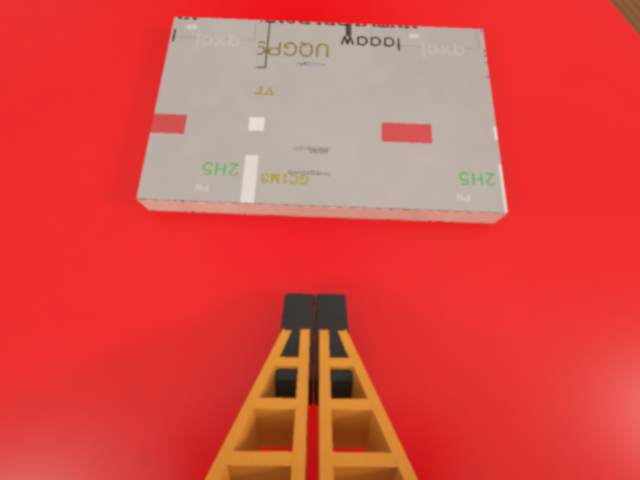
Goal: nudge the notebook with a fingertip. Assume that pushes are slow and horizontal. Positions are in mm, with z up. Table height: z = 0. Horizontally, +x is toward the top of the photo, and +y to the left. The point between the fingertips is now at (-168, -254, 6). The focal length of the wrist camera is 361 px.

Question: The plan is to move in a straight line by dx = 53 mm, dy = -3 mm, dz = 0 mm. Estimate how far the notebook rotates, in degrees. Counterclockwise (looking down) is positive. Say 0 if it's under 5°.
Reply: 0

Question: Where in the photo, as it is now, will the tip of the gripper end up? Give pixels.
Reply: (324, 164)

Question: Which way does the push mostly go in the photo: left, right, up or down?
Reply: up

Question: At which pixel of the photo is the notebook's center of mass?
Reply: (325, 115)

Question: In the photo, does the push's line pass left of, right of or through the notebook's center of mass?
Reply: Through it

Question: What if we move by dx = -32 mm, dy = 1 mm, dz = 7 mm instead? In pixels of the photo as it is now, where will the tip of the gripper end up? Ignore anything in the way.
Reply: (312, 414)
